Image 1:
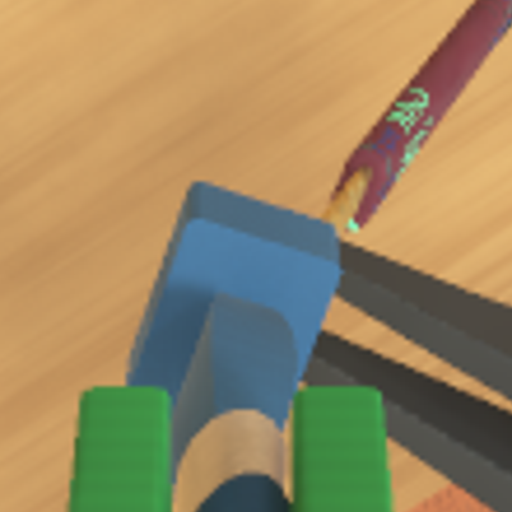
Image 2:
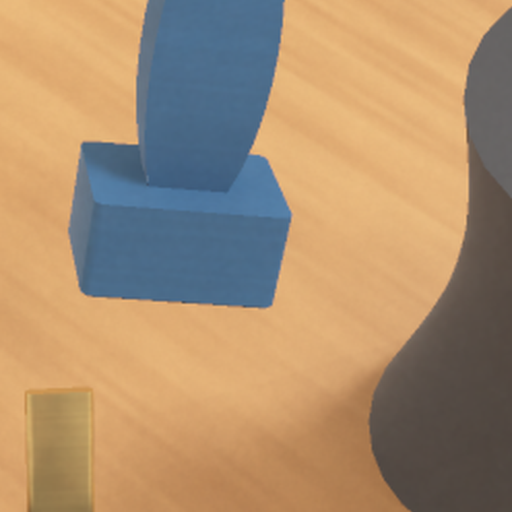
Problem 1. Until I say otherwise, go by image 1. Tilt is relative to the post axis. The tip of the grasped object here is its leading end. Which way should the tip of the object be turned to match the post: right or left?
Right
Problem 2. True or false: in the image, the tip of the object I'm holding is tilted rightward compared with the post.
False
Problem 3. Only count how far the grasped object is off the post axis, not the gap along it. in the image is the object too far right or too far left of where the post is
too far right
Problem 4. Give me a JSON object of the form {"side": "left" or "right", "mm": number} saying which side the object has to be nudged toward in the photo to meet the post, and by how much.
{"side": "left", "mm": 2.9}
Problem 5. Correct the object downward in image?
Yes
